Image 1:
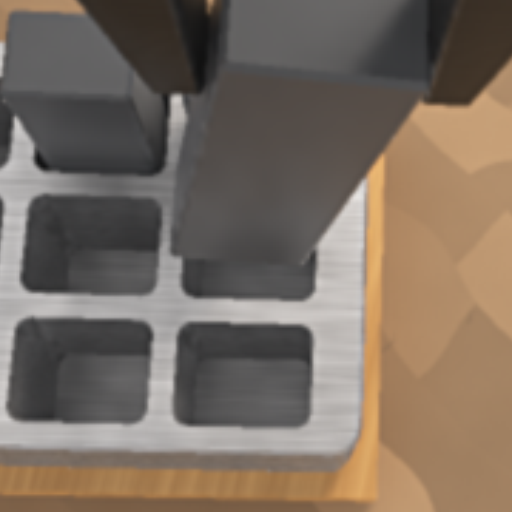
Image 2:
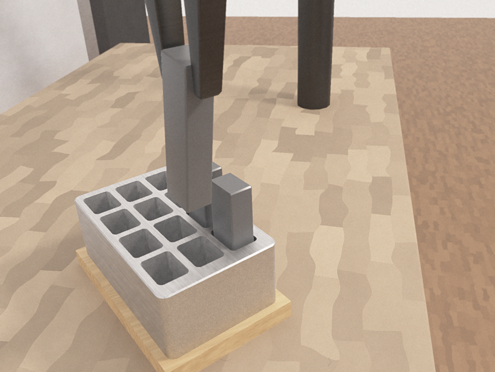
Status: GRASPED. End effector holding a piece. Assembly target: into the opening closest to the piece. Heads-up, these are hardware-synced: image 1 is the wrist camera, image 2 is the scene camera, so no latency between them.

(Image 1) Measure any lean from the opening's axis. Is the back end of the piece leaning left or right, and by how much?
Right, 9.2°

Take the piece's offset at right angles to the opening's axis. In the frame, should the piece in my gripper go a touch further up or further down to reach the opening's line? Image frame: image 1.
up

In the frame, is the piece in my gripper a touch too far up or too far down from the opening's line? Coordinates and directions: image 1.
down

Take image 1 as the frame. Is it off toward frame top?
No
